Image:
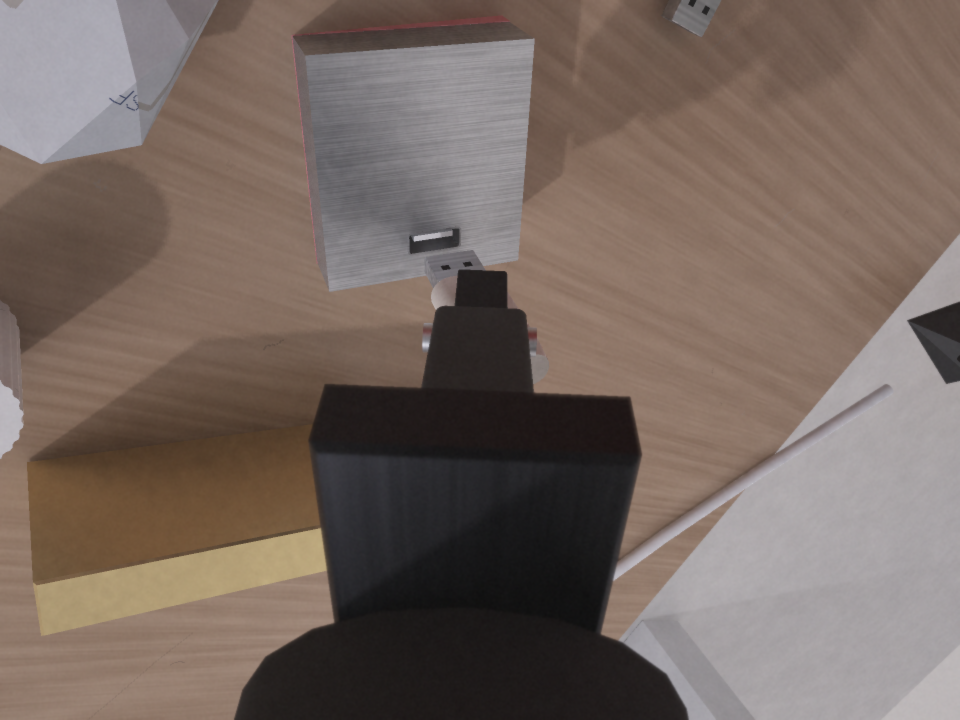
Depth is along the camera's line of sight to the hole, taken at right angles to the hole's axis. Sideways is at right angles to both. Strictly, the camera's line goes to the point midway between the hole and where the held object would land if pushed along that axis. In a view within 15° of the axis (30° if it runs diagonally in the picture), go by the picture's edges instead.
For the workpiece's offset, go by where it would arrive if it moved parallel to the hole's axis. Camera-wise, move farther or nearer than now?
Nearer
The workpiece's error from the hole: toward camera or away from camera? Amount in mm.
Away from camera, 4 mm.
